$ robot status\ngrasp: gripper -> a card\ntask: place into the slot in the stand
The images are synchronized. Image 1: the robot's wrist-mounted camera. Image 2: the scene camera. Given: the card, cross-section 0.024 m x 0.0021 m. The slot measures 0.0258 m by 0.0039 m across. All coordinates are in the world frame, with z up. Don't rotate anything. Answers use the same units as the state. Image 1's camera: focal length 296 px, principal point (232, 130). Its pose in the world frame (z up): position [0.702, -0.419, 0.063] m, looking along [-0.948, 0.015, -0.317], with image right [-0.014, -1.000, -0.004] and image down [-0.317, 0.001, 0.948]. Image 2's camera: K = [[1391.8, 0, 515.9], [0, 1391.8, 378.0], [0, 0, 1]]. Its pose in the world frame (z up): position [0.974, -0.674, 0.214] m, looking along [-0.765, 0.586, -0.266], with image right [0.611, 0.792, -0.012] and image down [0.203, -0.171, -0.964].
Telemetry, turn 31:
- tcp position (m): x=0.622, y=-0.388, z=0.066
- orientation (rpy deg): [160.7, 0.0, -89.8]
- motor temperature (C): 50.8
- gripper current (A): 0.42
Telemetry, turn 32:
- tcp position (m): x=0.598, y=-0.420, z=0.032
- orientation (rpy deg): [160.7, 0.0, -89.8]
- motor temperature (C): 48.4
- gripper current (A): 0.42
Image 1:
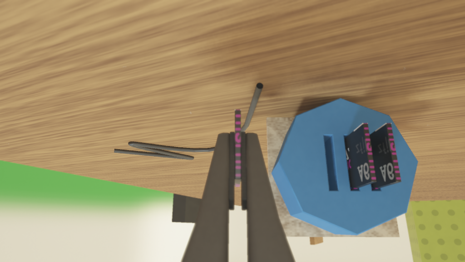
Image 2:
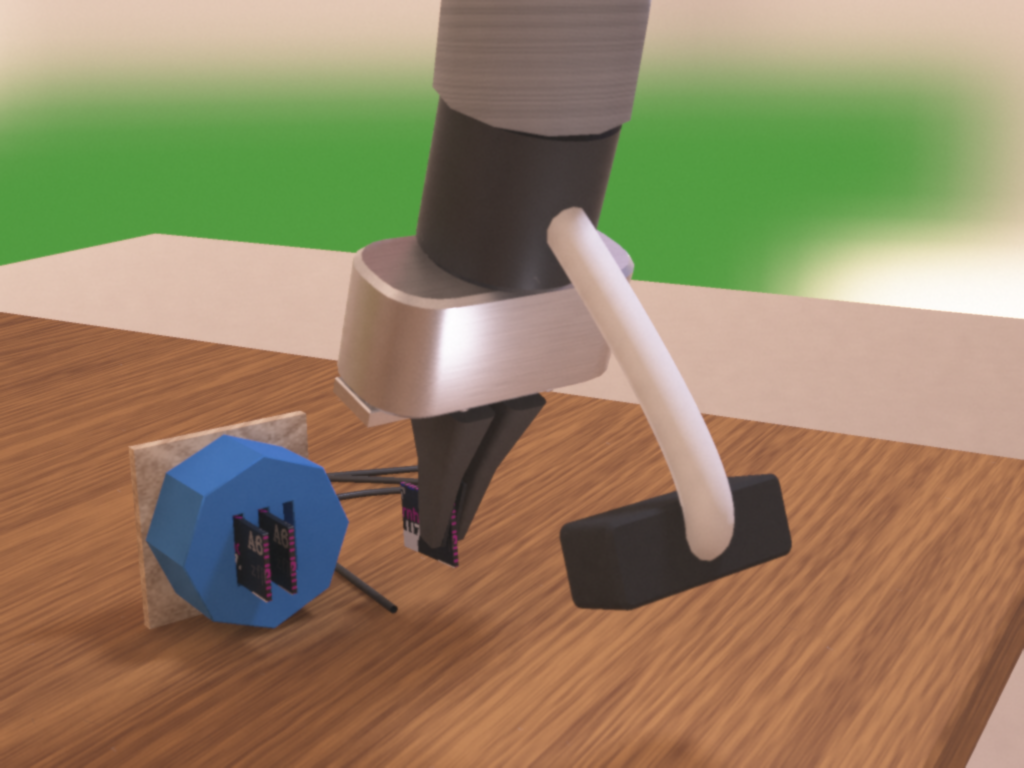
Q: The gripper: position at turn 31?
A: x=0.622, y=-0.388, z=0.066
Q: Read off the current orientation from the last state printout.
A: [160.7, 0.0, -89.8]
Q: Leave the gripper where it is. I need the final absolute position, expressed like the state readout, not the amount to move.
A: x=0.598, y=-0.420, z=0.032
